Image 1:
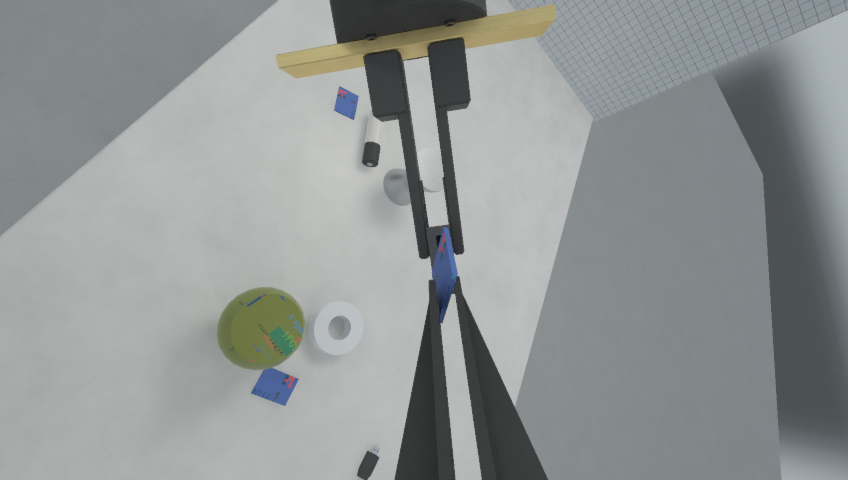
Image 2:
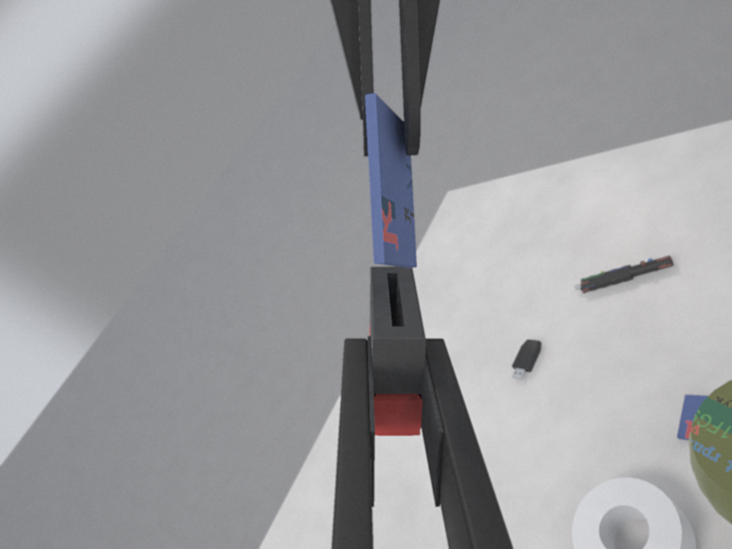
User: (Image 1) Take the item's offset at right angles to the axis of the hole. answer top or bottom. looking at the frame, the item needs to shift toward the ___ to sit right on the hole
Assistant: bottom
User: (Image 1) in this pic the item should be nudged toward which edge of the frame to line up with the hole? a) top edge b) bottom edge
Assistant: b
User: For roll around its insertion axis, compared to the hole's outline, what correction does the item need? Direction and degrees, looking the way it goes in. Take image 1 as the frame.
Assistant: Counterclockwise 19°
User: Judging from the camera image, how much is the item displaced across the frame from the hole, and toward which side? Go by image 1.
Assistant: 0.7 mm toward the left
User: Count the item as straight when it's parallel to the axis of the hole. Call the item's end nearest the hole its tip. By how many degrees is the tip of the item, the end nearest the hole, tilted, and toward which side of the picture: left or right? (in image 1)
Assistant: 7° to the left
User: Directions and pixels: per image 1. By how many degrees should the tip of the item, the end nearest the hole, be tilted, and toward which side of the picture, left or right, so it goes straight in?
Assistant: 7° to the right
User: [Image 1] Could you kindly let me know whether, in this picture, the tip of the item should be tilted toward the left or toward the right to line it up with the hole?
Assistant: The tip should be tilted toward the right.
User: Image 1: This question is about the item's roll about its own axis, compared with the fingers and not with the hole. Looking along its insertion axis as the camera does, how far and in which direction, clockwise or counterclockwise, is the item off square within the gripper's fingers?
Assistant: It's 19° clockwise off square in the fingers.
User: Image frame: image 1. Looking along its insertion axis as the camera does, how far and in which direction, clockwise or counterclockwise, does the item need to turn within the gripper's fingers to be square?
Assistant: It needs to turn 19° counterclockwise in the fingers.
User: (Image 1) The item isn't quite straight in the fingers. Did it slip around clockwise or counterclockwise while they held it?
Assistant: It slipped around clockwise, 19 degrees.
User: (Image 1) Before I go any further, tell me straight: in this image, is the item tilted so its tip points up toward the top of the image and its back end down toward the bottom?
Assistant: Yes
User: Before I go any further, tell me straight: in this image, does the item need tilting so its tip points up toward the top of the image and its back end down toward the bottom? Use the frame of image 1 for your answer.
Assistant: No
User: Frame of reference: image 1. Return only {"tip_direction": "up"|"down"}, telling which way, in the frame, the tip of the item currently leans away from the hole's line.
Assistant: {"tip_direction": "up"}
